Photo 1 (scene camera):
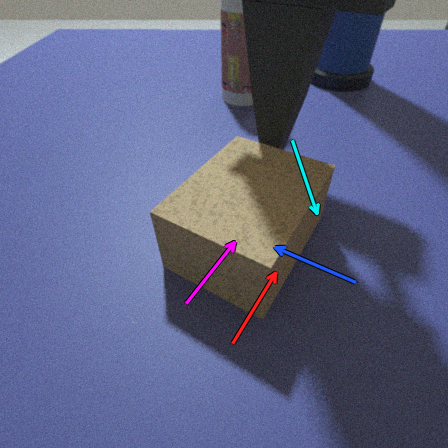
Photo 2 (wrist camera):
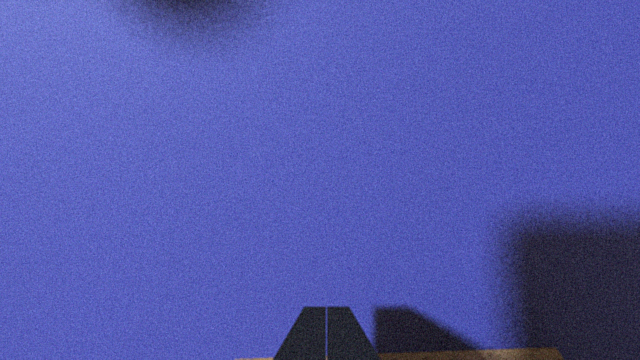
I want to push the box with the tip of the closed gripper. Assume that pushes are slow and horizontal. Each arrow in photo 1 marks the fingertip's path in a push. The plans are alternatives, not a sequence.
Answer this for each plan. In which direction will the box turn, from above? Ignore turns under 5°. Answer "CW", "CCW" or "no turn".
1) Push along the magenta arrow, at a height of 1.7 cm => no turn
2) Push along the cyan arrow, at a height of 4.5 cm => CW
